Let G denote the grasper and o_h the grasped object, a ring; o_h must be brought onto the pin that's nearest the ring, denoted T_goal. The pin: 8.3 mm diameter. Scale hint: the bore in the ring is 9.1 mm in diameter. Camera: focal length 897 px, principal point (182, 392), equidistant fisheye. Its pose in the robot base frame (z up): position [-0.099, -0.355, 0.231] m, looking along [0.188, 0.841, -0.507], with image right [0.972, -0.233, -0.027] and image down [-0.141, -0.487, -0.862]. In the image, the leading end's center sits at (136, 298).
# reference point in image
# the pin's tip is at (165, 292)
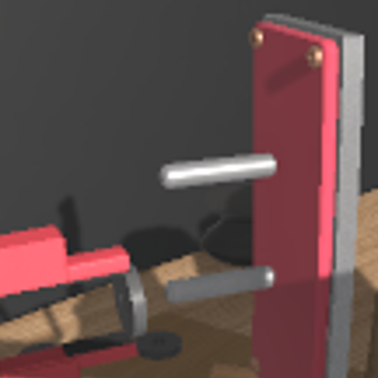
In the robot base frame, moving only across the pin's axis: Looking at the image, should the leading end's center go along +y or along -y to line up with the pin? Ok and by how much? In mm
Hard to tell from this view: somewhere between 2.0 mm -y and 9.0 mm +y. I'd look again from closer, or from another side.

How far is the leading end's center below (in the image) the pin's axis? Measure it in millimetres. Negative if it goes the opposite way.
+0.2

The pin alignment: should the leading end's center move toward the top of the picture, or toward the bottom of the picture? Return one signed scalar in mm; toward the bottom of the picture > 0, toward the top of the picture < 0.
-0.2

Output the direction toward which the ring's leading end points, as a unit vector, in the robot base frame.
[0.99, 0.11, 0.03]

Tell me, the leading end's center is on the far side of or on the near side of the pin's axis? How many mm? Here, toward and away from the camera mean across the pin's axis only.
Can't tell exactly from this view: probably between 9.0 mm to the near side and 10.0 mm to the far side. A closer look or another angle would help.

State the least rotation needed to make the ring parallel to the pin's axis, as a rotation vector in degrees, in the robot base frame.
[0, 2, -1]

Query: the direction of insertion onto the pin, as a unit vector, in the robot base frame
[1.00, 0.10, 0.00]

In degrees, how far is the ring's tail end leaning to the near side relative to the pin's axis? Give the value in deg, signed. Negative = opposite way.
0
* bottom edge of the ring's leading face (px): (143, 334)
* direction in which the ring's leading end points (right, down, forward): [0.94, -0.22, 0.27]
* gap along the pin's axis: 11.0 mm
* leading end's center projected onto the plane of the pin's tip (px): (166, 293)
